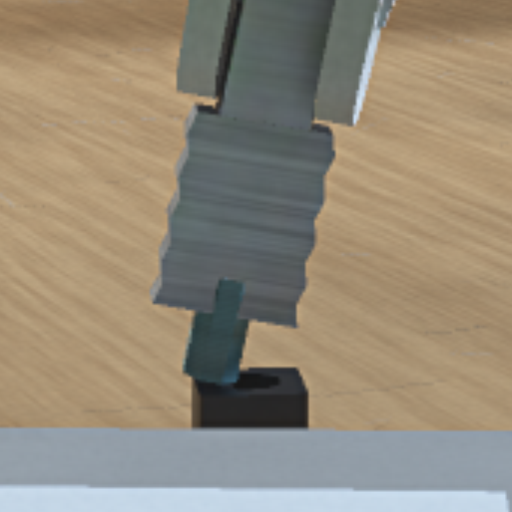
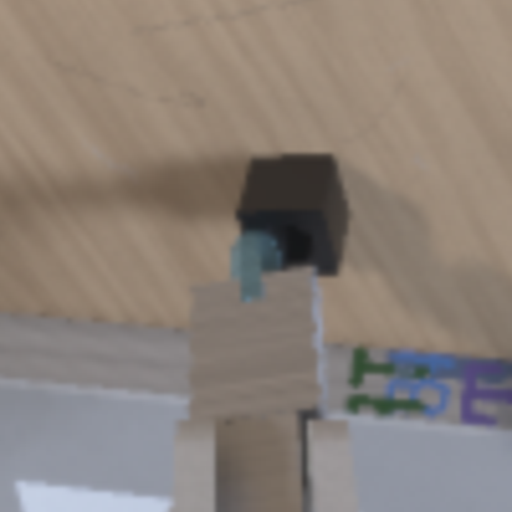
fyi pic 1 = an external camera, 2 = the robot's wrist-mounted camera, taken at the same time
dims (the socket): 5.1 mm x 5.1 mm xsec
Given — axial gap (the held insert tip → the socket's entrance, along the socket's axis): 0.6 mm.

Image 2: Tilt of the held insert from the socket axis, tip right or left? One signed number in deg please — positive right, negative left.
-11
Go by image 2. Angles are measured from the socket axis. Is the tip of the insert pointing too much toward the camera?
No
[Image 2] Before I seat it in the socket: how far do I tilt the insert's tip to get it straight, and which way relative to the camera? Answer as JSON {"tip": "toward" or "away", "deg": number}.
{"tip": "toward", "deg": 4}
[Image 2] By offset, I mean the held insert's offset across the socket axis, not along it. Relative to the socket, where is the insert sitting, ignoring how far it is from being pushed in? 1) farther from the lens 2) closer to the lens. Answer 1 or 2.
1
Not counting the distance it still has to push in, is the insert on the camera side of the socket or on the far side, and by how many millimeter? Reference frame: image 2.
On the far side, 1 mm.
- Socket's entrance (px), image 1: x=248, y=381
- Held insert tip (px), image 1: x=208, y=375
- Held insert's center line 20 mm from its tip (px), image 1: x=258, y=139
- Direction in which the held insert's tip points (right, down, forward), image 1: [-0.15, 0.94, 0.30]
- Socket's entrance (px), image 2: x=288, y=244
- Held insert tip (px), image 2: x=254, y=248
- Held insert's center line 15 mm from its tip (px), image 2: x=258, y=370
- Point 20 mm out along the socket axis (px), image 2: x=250, y=413
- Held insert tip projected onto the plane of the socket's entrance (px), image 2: x=255, y=244
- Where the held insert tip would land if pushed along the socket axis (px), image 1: x=208, y=382
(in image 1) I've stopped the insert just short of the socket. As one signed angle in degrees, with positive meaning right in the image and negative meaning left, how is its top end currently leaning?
12°
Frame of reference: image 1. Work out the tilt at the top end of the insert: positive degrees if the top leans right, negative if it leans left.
+12°
